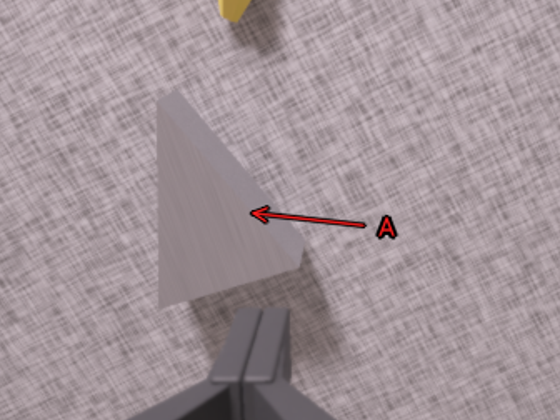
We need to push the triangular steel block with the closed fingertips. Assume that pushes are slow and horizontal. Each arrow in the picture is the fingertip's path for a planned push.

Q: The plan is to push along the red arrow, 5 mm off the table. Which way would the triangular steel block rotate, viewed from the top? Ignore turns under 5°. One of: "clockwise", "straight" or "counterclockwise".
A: clockwise
